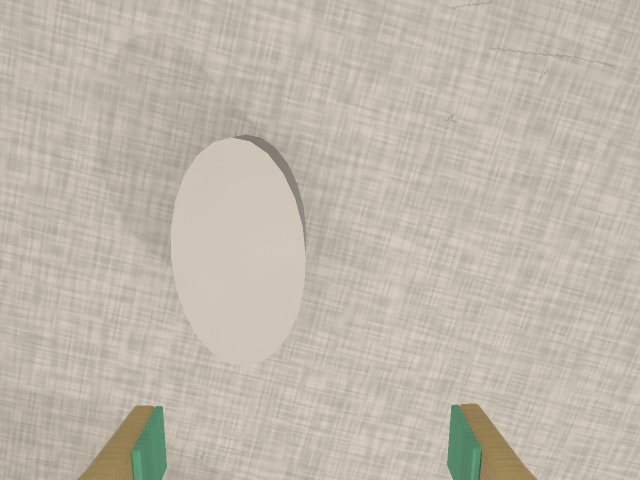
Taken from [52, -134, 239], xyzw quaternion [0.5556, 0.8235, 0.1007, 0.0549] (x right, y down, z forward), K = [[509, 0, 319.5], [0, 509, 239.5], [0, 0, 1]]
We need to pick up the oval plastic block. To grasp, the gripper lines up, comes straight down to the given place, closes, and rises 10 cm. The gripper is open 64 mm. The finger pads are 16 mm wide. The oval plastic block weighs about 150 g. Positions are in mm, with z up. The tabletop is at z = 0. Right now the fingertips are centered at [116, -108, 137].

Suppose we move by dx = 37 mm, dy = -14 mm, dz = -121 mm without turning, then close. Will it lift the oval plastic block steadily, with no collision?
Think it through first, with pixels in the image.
Open fingertips: [183, 336] and [319, 336]
Their height above the table: 16 mm
Way in: clear.
The fingers overlap it by 28 mm from their tips.
They meet a corner or a slope.
That's too steep for friction to hold.
Answer: No.

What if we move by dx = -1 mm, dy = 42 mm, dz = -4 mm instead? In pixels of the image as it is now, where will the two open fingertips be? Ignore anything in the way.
[339, 477] and [601, 475]

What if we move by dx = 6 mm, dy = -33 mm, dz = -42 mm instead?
[91, 334] and [304, 334]

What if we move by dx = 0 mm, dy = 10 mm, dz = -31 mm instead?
[228, 382] and [450, 381]

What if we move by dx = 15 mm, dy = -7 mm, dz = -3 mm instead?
[121, 470] and [392, 468]

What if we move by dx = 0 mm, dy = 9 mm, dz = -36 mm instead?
[227, 373] and [443, 372]
